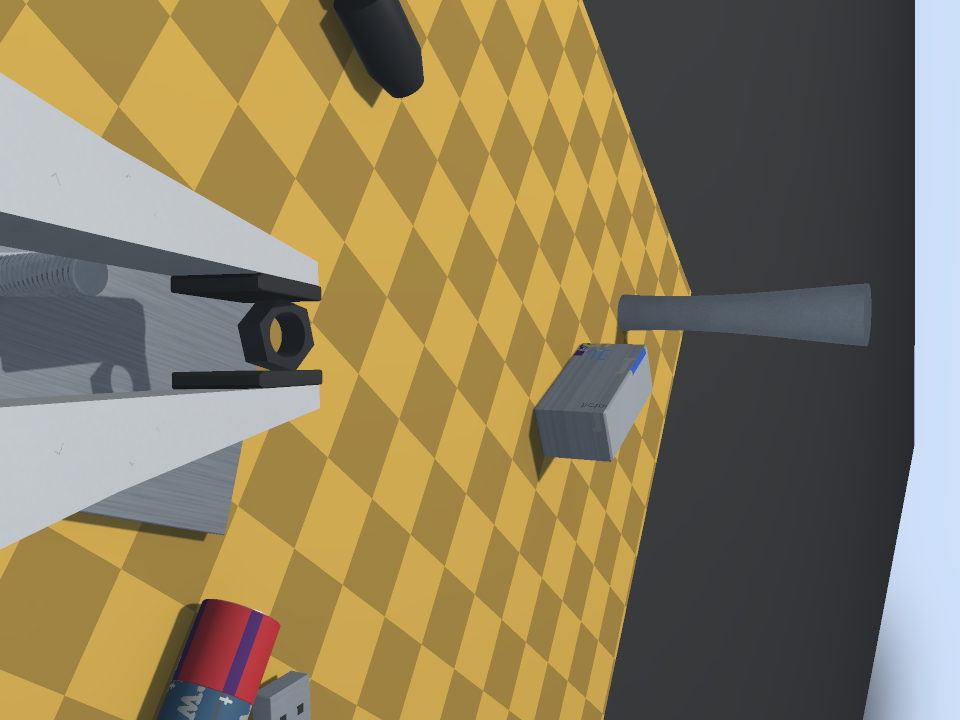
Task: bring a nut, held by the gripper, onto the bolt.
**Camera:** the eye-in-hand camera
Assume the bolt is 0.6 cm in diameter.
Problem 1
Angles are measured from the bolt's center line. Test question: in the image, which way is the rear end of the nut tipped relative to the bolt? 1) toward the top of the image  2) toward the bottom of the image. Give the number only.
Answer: 1

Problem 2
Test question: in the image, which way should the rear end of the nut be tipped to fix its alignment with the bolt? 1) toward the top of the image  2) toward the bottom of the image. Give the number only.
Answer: 2

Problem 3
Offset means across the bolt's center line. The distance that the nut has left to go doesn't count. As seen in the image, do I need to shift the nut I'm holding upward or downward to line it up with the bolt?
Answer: upward

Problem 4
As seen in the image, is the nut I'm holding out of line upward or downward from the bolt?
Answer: downward

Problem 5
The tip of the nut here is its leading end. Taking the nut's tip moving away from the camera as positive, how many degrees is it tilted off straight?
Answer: 10°

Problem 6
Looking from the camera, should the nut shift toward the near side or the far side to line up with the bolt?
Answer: Near side
